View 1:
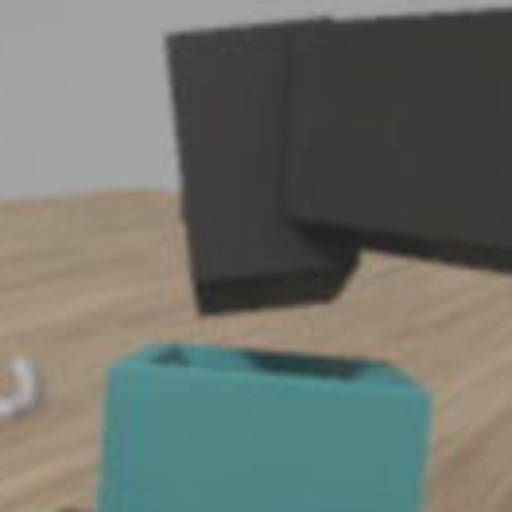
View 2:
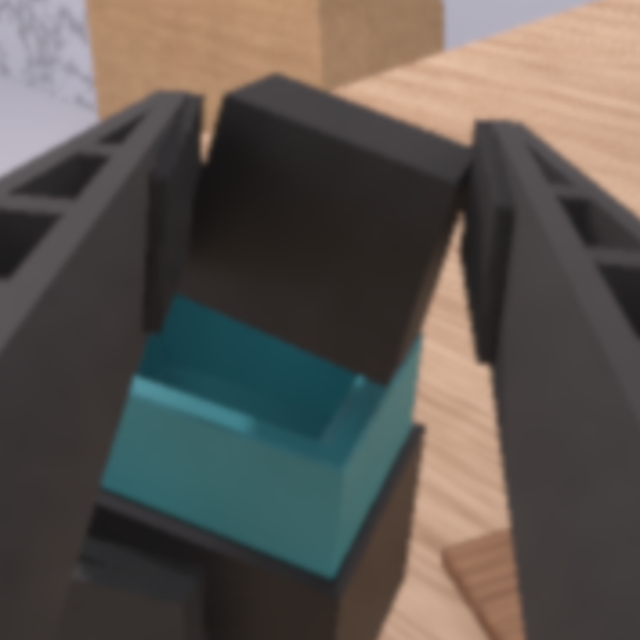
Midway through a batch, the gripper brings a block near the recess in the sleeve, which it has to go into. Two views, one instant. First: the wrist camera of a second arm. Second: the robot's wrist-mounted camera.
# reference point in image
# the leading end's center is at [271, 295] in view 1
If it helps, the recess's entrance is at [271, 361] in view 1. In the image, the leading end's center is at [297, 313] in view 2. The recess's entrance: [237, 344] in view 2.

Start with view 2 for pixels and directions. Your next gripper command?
Swing the block's rear end 12 deg to the left and 8 deg nearer to the camera, pivoting on its leading end. Twist it 3 deg clockwise, as seen from its rear end. Move the block 6.5 mm to the left and 2.1 mm further from the camera. Then push it straight in.

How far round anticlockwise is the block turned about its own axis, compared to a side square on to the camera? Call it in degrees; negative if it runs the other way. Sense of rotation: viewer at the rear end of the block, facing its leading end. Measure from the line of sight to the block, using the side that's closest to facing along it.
-12

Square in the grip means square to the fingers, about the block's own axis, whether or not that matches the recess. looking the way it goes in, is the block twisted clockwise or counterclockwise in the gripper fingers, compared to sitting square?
clockwise

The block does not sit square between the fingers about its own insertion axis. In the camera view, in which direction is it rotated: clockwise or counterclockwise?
Clockwise
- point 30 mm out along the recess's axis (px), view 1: [298, 39]
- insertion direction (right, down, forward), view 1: [-0.08, 0.99, 0.11]
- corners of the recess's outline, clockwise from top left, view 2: [93, 348], [170, 275], [374, 340], [319, 427]
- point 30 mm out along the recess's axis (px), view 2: [254, 104]
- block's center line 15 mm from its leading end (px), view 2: [336, 190]
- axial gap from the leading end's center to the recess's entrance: 6.1 mm
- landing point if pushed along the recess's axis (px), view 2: [293, 359]
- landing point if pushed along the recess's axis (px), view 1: [266, 356]
